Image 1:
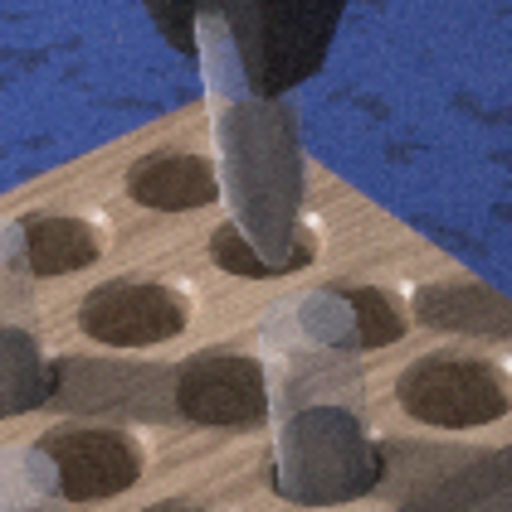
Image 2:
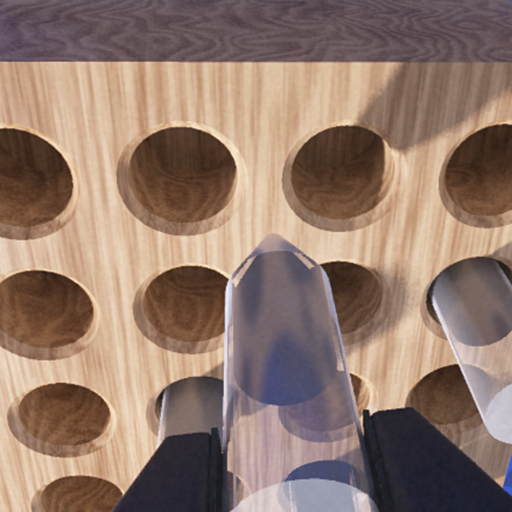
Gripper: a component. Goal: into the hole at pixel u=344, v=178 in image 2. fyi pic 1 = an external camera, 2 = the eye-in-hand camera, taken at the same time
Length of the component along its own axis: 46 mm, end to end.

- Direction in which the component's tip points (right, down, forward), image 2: [-0.10, -0.48, 0.87]
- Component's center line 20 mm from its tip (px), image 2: (282, 332)
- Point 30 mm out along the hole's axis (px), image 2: (384, 298)

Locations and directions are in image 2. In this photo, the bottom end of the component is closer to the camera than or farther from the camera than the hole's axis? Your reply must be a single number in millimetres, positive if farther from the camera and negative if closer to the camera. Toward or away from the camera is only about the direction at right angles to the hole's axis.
4.5

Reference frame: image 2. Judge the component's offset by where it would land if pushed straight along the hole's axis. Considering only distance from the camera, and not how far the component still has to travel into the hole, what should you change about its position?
Move it closer to the camera

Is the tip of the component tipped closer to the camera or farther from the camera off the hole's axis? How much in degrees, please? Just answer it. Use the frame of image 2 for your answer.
0 degrees
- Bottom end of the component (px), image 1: (275, 261)
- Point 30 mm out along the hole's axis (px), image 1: (340, 149)
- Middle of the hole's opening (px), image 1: (361, 311)
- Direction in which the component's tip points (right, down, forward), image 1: [0.11, 0.90, 0.42]
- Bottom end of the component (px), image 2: (273, 243)
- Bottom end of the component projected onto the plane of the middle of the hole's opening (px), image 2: (271, 219)
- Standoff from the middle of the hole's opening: 6.9 mm
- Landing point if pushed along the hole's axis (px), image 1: (280, 297)
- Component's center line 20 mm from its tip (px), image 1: (260, 154)
